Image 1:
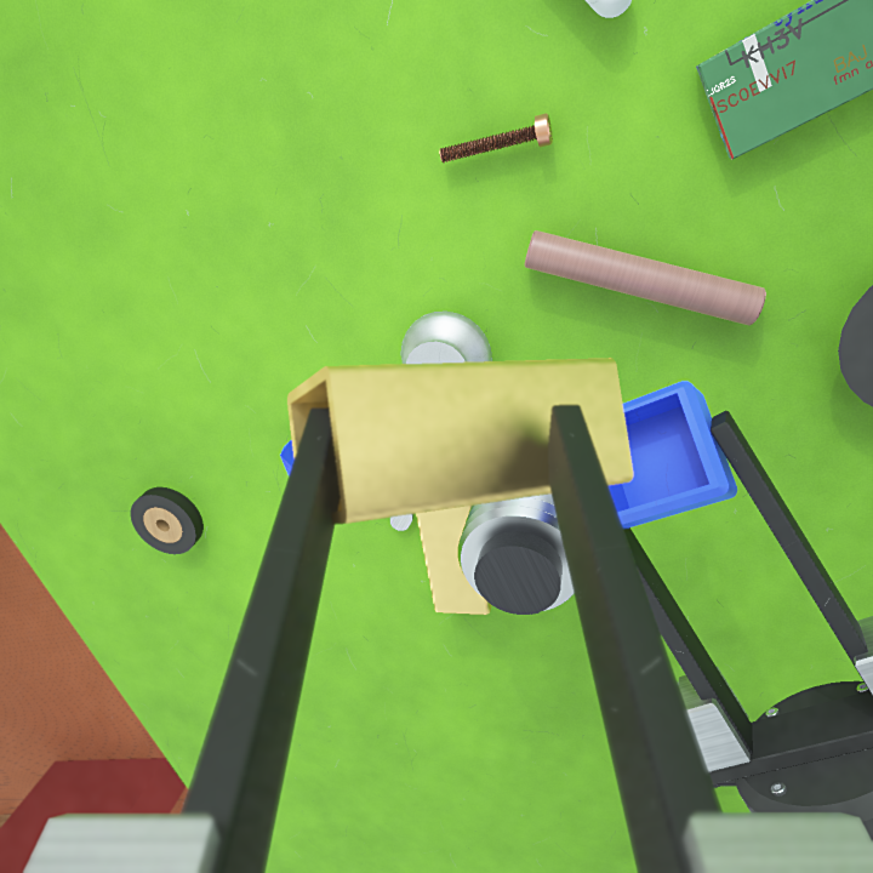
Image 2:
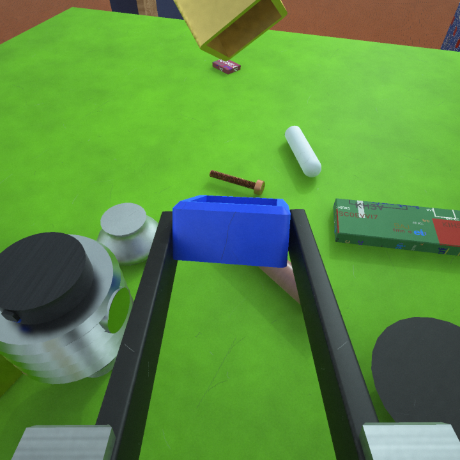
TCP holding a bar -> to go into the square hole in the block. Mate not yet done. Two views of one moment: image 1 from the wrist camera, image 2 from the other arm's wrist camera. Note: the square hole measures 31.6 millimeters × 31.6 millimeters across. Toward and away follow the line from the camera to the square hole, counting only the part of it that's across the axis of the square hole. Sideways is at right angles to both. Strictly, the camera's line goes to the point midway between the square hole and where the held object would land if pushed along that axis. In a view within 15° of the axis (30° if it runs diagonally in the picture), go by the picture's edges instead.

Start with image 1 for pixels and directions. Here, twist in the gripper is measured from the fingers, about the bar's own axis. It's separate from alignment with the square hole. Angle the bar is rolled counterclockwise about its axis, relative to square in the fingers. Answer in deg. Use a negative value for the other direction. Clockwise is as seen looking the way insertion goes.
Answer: 15

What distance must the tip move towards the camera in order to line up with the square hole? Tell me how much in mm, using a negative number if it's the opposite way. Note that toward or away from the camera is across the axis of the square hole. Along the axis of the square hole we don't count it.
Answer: -0.5

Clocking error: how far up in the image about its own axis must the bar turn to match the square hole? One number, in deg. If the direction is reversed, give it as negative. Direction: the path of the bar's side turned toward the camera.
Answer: 13

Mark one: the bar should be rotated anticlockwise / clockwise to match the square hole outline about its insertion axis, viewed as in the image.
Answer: anticlockwise

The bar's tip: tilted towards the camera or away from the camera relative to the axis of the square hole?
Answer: Towards

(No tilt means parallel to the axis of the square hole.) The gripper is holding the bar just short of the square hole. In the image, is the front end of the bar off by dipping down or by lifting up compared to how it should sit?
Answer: up

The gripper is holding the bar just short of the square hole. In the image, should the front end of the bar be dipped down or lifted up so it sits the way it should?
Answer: down
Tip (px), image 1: (583, 428)
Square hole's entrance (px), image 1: (645, 453)
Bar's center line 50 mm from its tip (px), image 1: (406, 444)
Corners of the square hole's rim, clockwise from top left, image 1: (588, 426), (677, 392), (709, 484), (615, 512)
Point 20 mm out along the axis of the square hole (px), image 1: (628, 446)
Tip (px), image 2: (245, 30)
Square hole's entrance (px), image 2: (237, 200)
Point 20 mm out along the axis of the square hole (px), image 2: (239, 148)
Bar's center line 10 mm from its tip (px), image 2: (232, 5)
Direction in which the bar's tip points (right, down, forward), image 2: [0.49, 0.87, 0.09]
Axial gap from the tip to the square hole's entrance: 62.5 mm
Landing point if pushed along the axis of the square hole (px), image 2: (238, 200)
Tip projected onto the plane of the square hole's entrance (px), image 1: (647, 453)

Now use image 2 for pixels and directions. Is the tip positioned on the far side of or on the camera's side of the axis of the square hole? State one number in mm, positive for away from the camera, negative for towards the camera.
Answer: -0.3
